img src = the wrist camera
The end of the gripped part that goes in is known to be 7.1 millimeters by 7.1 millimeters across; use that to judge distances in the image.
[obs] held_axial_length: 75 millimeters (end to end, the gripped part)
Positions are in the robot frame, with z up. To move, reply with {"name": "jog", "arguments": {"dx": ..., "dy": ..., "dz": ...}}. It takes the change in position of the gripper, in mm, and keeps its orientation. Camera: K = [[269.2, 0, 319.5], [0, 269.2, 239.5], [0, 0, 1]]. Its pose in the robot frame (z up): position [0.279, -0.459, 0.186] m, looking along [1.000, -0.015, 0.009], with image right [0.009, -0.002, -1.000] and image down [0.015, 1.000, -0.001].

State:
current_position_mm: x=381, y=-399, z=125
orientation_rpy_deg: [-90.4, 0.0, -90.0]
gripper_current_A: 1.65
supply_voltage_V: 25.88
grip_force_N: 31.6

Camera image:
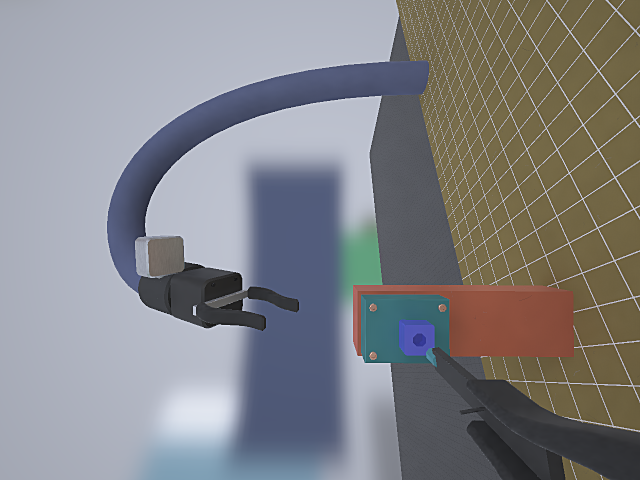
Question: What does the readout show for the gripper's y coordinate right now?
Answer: -399
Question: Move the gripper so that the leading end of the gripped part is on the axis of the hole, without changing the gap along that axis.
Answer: {"name": "jog", "arguments": {"dx": 0, "dy": 1, "dz": -1}}
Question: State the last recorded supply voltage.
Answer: 25.88 V
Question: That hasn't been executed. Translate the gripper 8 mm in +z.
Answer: {"name": "jog", "arguments": {"dx": 0, "dy": 0, "dz": 8}}
